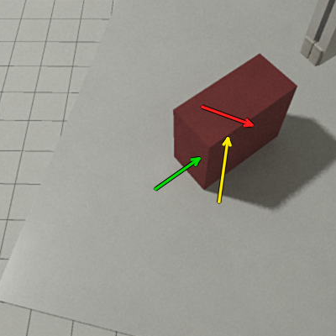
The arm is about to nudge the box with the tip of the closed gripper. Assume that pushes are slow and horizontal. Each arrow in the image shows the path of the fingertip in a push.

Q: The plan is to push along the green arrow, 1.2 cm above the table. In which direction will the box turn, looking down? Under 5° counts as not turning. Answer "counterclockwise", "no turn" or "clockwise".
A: no turn
